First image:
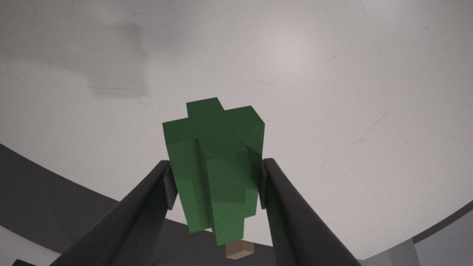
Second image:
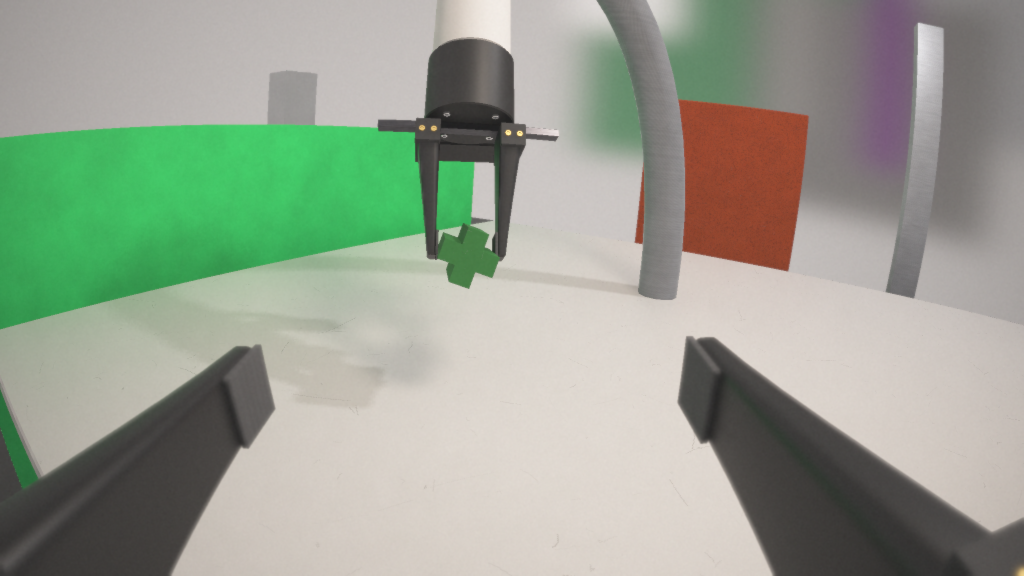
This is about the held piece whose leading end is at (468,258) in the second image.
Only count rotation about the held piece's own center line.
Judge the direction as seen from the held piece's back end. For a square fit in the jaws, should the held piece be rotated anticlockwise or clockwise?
clockwise
